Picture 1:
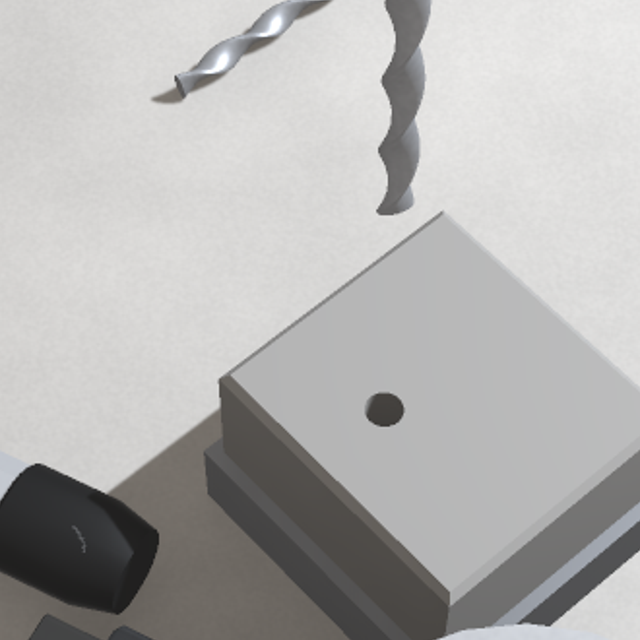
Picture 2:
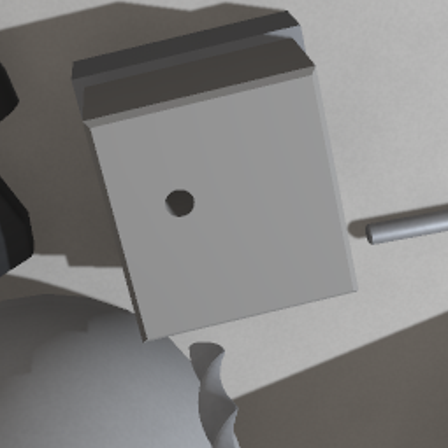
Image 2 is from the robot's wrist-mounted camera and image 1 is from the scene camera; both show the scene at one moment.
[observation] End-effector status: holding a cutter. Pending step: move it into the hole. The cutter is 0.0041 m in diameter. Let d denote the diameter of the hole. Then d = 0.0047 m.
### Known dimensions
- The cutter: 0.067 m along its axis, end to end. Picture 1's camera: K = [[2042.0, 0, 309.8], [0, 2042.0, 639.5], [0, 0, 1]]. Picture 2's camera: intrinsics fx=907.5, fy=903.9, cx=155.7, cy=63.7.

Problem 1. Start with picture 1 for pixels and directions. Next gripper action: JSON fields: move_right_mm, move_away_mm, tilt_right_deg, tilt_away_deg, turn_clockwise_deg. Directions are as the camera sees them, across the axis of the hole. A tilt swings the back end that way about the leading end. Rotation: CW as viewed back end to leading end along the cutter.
{"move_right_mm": 0.2, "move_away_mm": 0.2, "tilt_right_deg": 0, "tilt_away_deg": 0, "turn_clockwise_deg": 0}
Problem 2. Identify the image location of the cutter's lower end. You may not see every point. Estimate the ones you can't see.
(395, 206)
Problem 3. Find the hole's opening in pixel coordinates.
(384, 409)
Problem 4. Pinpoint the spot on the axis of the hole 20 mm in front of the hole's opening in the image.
(390, 315)
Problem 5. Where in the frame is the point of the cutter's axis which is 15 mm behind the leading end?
(401, 109)
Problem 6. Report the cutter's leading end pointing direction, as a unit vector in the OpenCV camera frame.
[0.00, 0.41, 0.91]
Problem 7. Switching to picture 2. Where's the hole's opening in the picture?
(179, 203)
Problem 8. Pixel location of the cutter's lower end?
(206, 348)
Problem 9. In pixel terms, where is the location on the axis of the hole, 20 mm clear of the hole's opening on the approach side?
(192, 265)
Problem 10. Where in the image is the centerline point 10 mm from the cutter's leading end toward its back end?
(217, 403)
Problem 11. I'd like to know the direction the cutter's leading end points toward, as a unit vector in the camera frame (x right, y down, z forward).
[-0.06, -0.27, 0.96]
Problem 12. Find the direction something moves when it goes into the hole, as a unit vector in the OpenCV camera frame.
[-0.06, -0.27, 0.96]
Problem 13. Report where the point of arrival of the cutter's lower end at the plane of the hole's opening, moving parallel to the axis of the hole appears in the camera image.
(177, 203)
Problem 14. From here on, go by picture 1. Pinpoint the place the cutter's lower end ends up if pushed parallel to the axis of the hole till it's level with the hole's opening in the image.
(382, 410)
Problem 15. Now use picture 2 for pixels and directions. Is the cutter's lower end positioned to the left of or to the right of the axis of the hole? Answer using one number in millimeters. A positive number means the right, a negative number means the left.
-0.3
